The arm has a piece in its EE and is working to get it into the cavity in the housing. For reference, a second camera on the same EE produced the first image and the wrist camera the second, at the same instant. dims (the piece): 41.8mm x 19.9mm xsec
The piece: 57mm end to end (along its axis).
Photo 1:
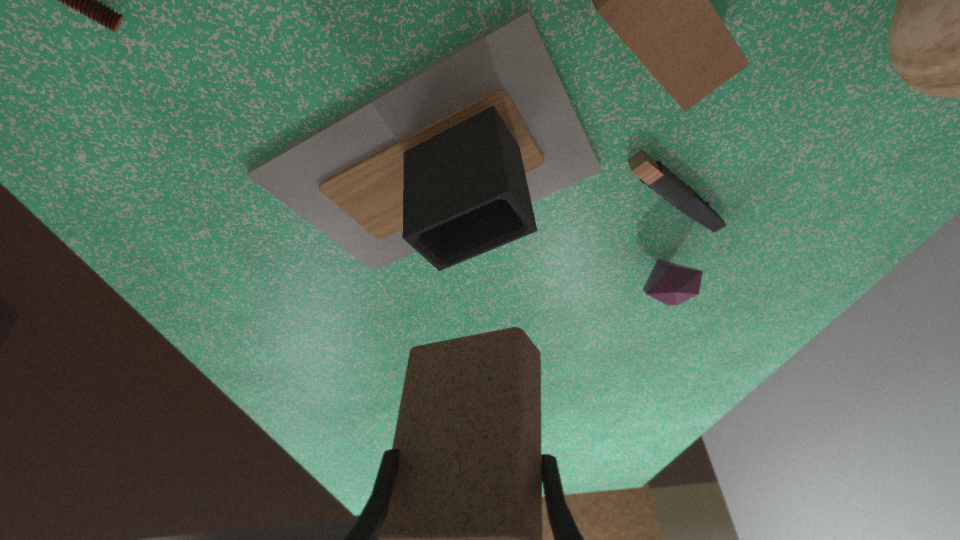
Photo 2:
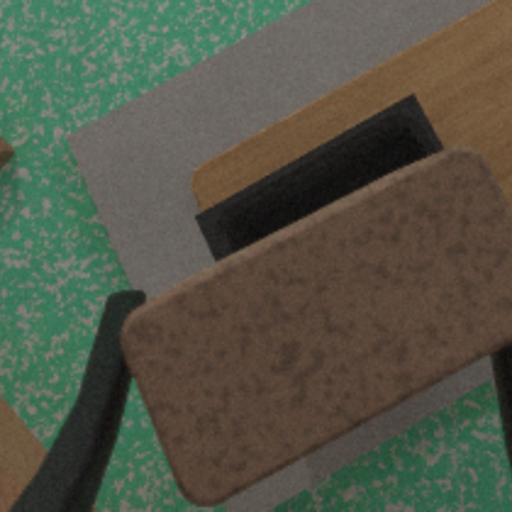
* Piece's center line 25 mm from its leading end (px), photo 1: (468, 423)
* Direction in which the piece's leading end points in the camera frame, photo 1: [0.07, -0.78, 0.63]
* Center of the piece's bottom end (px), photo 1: (474, 350)
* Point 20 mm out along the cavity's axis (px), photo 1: (474, 271)
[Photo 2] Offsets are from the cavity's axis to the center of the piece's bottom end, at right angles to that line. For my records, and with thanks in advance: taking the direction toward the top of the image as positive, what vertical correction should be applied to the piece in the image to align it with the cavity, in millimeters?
+11.9 mm
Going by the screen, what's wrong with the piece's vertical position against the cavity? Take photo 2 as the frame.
It's low
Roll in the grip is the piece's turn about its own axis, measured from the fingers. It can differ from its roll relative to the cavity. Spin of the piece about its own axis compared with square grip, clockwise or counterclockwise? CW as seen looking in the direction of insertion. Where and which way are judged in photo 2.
Counterclockwise
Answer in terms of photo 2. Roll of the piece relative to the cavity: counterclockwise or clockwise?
Clockwise
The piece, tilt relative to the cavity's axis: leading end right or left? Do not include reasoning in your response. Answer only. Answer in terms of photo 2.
Left
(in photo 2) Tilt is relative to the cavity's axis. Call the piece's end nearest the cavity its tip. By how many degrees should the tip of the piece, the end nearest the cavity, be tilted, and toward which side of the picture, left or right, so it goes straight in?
9° to the right
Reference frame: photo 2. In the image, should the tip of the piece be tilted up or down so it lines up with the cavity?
down
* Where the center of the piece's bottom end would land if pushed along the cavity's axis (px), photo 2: (354, 282)
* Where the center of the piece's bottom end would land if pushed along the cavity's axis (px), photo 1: (462, 216)
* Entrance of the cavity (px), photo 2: (338, 219)
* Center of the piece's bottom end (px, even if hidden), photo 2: (317, 288)
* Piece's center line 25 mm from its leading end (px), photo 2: (325, 298)
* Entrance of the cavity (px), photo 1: (470, 234)
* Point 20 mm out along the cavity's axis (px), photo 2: (327, 215)
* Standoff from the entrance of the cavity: 61.6 mm
